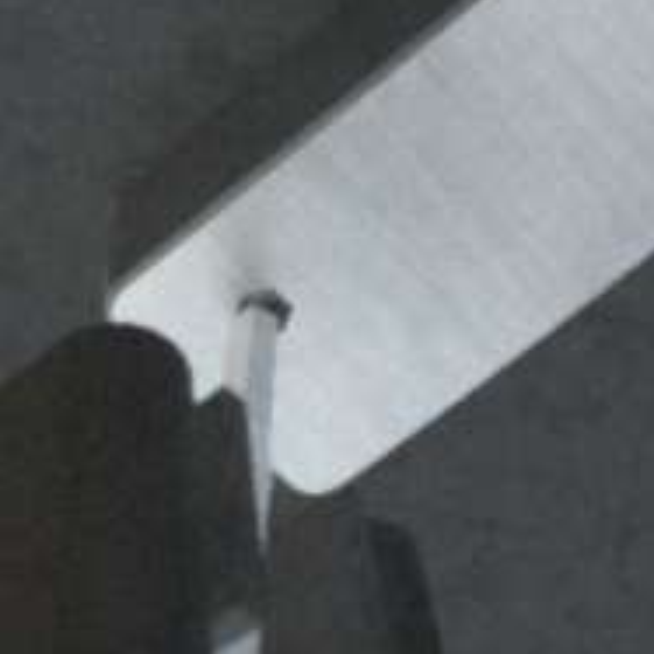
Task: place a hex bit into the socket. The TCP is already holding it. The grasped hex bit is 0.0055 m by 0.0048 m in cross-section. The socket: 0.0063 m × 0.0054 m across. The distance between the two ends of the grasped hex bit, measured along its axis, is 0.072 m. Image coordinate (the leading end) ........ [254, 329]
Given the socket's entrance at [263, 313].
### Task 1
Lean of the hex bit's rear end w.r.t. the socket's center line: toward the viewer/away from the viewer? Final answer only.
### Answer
Toward
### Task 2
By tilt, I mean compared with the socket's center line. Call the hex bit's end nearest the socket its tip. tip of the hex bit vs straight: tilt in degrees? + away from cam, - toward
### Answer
+13°
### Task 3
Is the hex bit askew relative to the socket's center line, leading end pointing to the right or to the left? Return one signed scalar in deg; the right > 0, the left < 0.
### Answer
4
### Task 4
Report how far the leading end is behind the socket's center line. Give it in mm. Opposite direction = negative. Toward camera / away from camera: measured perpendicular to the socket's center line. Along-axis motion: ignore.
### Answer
0
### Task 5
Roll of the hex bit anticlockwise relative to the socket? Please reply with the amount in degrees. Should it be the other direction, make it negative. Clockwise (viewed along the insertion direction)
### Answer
19
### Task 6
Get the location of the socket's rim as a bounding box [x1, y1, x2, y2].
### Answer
[234, 289, 292, 337]
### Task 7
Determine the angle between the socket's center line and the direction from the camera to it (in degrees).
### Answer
32
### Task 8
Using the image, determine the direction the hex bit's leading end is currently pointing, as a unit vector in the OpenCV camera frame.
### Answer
[0.06, -0.15, 0.99]
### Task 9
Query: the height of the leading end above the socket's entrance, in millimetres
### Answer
2
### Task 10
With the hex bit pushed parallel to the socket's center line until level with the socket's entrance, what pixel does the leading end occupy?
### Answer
[253, 317]
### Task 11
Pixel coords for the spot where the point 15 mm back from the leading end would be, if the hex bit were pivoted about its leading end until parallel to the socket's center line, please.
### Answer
[265, 415]
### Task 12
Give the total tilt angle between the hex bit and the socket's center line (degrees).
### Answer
14
